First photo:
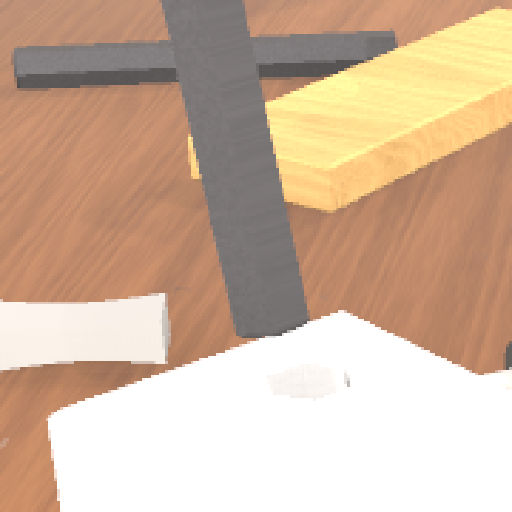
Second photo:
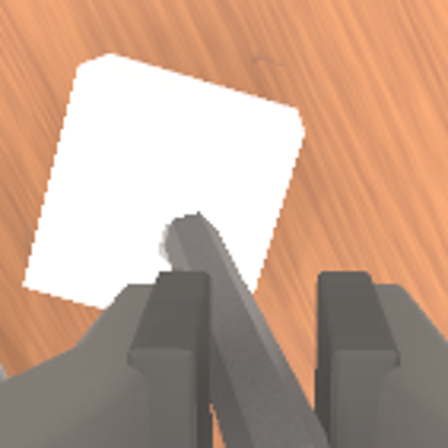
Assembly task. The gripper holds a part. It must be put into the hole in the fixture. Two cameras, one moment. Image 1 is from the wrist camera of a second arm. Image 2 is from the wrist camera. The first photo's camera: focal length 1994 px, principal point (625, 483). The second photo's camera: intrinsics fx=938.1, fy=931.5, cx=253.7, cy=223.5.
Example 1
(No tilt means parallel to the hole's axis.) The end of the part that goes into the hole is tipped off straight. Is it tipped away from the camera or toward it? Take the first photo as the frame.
toward

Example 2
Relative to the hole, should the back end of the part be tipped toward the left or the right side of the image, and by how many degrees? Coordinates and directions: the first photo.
Toward the right side, 7 degrees

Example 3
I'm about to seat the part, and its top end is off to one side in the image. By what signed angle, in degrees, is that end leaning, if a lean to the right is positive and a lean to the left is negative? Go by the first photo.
-7°

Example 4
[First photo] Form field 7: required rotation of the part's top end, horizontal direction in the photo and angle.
Right, 7°

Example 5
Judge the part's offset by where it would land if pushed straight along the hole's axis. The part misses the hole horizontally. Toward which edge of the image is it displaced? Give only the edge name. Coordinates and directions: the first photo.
left

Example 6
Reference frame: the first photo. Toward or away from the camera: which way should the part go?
Away from the camera

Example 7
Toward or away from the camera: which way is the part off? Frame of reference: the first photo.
Toward the camera

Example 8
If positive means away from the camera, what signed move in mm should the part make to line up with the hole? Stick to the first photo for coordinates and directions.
+1.7 mm
